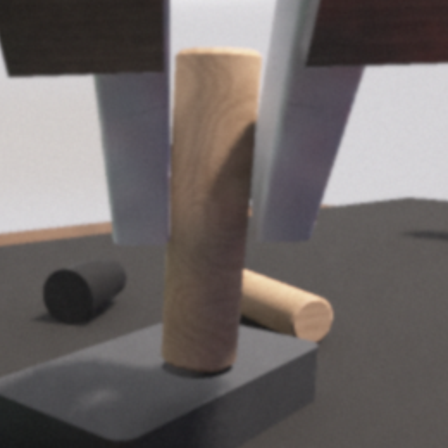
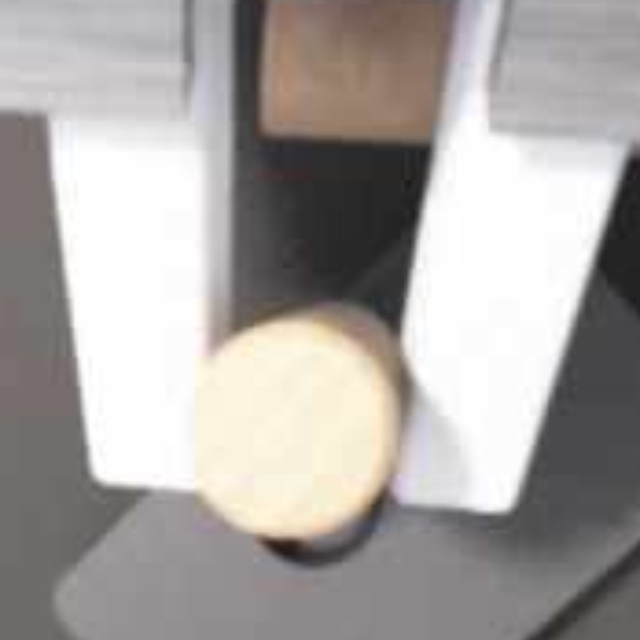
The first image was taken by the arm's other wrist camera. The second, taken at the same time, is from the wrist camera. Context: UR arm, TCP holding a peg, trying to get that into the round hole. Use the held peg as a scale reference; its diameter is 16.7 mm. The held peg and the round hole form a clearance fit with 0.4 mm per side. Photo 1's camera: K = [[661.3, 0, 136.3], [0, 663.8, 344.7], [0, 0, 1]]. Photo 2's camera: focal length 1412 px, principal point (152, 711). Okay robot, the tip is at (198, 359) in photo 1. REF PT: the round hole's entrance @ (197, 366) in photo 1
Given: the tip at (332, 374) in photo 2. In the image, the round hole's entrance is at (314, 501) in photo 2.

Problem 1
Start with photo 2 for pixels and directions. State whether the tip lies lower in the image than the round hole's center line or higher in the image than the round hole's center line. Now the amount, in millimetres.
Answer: 16.6 mm higher
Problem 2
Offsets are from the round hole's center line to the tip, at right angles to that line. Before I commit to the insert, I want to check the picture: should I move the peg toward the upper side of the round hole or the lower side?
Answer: Move it toward the lower side in the picture.
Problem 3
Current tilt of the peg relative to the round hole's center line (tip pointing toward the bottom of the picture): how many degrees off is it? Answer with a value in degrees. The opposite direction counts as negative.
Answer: +1
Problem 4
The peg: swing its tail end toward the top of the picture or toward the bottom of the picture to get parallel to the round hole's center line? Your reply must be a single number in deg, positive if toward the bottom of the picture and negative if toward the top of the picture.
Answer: +1
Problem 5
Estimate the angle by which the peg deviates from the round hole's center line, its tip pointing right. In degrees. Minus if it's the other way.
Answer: +3
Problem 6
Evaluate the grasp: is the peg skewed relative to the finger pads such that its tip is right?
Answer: yes
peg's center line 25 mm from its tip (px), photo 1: (205, 247)
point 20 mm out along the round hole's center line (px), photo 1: (197, 287)
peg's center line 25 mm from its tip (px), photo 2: (319, 392)
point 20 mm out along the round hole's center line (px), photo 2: (313, 531)
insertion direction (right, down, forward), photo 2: [0.11, -0.31, 0.94]
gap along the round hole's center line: 7.5 mm
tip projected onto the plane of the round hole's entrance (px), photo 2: (332, 369)
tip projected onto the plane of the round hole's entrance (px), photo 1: (198, 391)
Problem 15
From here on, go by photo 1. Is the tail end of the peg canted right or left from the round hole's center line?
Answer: right
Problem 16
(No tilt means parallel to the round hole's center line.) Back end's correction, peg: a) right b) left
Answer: b
